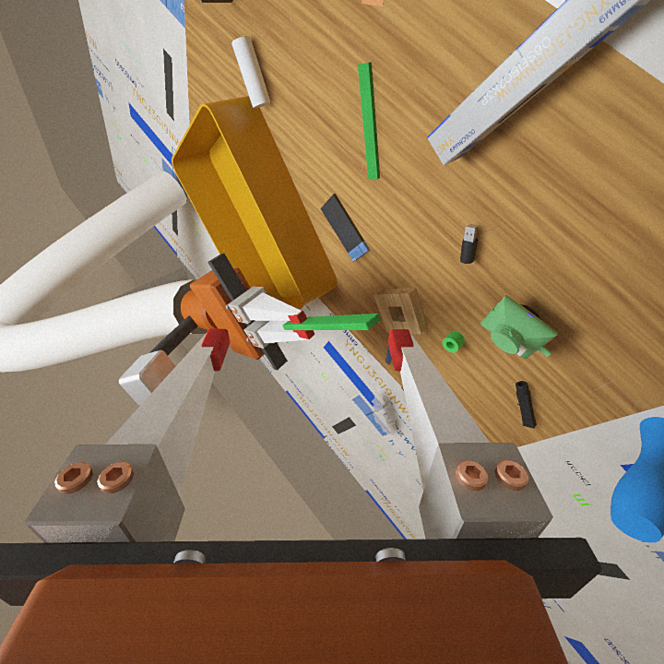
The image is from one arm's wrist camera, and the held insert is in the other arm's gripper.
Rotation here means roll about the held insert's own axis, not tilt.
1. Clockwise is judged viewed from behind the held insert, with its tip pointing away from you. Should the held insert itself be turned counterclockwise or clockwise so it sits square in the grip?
Clockwise
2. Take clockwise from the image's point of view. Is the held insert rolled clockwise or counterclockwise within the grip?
Clockwise
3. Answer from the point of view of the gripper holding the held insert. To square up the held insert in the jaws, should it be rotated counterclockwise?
No
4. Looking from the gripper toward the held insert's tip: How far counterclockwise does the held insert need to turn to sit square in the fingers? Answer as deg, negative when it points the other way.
-7
